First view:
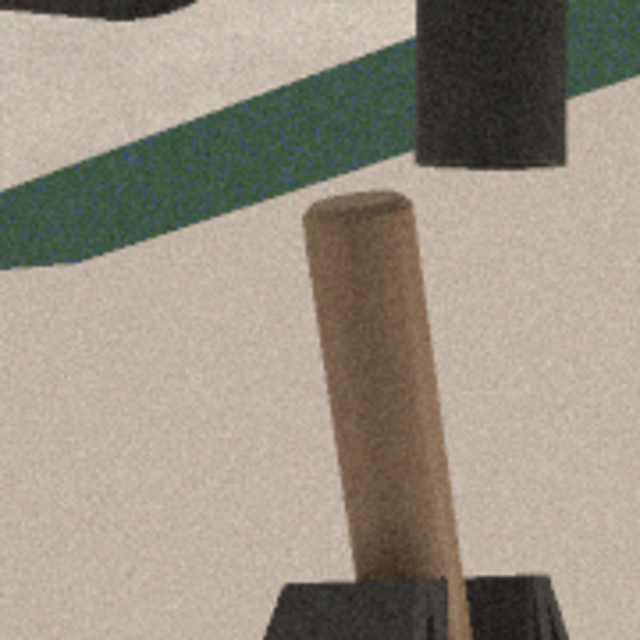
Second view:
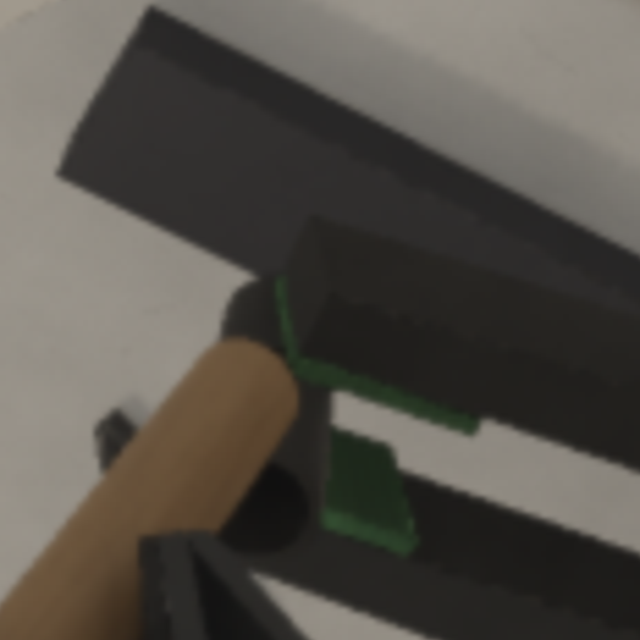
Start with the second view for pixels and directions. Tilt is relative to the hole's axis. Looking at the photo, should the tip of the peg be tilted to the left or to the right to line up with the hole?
To the left.
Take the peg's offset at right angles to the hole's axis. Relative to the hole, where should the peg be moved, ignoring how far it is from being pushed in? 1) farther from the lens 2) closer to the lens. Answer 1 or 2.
1
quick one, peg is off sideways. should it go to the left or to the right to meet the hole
to the right
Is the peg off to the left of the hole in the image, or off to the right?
It's off to the left.
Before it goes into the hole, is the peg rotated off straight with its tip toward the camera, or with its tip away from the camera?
It's rotated with its tip toward the camera.
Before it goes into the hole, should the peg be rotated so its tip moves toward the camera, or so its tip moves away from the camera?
It should be rotated so its tip moves away from the camera.
